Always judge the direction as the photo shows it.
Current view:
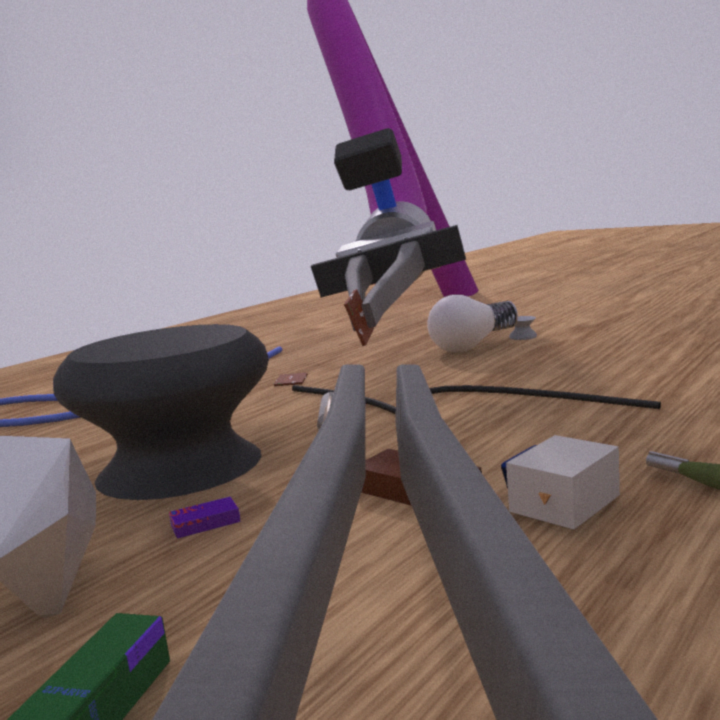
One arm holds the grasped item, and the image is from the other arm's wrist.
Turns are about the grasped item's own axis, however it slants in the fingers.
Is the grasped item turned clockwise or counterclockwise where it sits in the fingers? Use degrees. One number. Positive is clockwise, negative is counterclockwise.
-7
